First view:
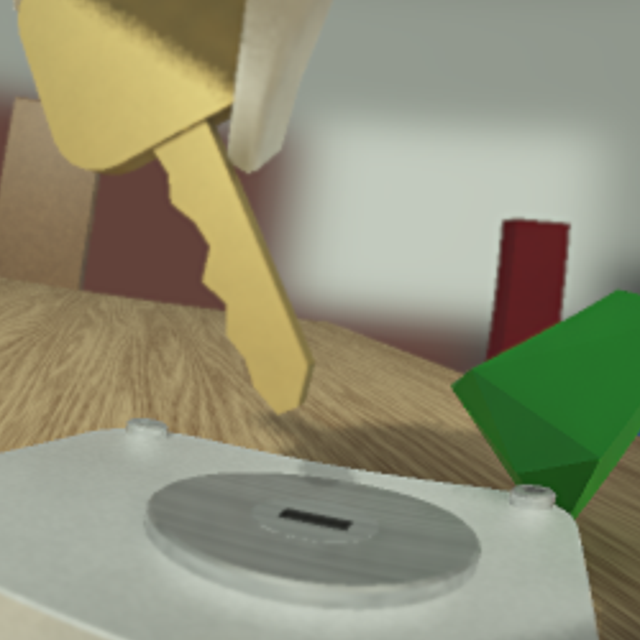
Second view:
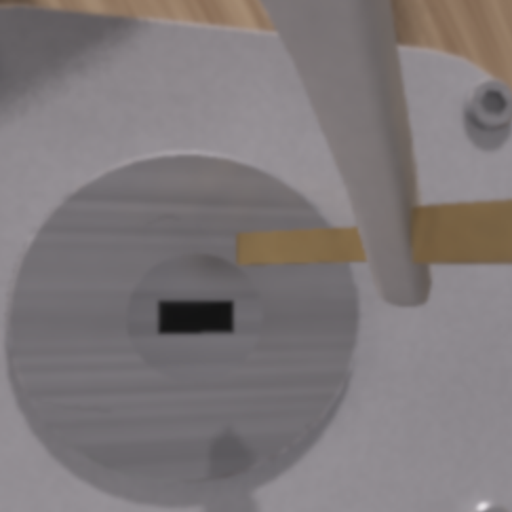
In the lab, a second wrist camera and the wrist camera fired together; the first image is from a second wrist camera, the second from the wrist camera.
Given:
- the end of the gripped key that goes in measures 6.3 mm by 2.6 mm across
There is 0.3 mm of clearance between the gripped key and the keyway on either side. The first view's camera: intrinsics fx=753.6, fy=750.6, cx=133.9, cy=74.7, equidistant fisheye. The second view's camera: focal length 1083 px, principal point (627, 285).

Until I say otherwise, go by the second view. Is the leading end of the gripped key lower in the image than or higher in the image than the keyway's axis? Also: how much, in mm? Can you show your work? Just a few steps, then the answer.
Leading end at (245, 250), keyway at (196, 317)
Gap along the axis ≈ 11.9 mm
Pushed straight in, it lands at (225, 252)
Its miss has a component of 64.6 px toward the top of the picture
Scale that way ≈ 10.36 px/mm
Offset = 64.6 / 10.36 = 6.2 mm
So: 6.2 mm higher
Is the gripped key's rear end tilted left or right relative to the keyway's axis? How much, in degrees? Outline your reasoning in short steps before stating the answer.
Leading end at (245, 250)
20 mm back along its center line: (418, 243)
If it were straight, that would be at (290, 245)
The difference has a component of 136.8 px right
At about 13.33 px/mm, that's 136.8 / 13.33 = 10.3 mm
Its rear end leans asin(10.3 / 20) = 31° that way, so its leading end points left
So: 31 degrees right
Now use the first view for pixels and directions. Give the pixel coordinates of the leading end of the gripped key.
(291, 408)
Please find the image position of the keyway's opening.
(315, 519)
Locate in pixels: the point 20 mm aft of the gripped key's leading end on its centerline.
(209, 204)
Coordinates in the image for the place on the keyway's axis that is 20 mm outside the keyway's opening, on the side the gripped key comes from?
(349, 318)
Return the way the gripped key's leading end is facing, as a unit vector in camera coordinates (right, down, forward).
[0.33, 0.84, -0.42]
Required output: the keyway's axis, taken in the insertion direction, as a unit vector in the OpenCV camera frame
[-0.14, 0.96, -0.22]
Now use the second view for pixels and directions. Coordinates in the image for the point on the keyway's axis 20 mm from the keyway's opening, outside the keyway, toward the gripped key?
(227, 326)
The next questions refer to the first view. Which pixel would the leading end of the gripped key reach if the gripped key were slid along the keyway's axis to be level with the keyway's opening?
(269, 532)
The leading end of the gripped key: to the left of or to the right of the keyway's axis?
Left
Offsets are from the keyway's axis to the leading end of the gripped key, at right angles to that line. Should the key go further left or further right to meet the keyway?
right
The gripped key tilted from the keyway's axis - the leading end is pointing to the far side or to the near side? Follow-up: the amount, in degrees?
7 degrees to the near side
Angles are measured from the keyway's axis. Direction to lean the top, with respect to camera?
Toward the camera.
